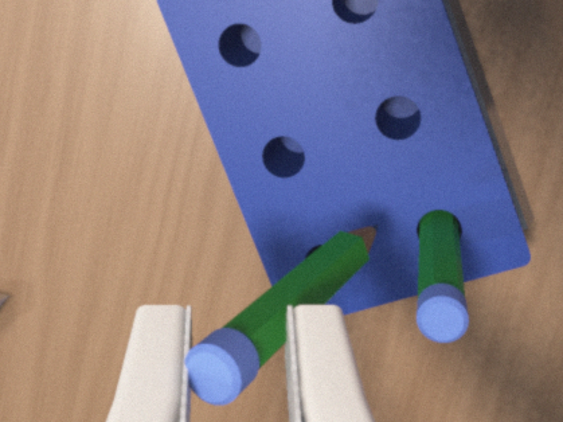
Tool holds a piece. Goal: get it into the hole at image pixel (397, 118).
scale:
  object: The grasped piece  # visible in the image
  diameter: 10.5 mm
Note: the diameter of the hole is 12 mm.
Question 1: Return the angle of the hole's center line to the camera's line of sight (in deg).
12°

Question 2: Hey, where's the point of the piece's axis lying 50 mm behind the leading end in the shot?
[298, 296]

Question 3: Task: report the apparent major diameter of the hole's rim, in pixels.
46 px

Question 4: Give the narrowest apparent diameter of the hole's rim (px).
44 px

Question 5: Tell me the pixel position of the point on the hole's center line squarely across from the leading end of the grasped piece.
[394, 136]

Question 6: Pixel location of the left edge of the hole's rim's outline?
[375, 117]

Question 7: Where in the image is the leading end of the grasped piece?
[376, 226]

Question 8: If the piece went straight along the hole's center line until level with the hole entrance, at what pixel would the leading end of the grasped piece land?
[381, 200]

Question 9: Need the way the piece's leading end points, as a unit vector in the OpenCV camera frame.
[0.46, -0.20, 0.86]

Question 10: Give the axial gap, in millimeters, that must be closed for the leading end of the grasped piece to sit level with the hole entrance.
Unclear when looking along the axis: about 13 to 37 mm. A look from the side would help.

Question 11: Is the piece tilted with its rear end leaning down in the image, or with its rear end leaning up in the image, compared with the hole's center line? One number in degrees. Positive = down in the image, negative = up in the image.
-1

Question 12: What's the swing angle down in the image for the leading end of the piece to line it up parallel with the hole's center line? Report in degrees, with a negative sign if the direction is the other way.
-1

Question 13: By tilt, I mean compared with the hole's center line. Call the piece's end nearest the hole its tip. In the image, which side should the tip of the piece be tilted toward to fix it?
Left

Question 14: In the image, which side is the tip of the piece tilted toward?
Right

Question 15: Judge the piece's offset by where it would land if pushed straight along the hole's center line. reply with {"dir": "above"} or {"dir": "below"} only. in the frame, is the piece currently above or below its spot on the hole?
{"dir": "below"}

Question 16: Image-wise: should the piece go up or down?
Up

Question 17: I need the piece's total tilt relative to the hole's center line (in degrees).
14°
